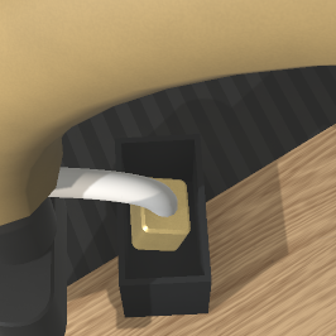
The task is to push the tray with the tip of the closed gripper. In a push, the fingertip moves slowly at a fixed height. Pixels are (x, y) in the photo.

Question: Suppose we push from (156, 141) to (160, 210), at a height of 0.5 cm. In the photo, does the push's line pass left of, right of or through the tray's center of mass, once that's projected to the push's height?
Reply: Through it

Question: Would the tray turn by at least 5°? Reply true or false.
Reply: false
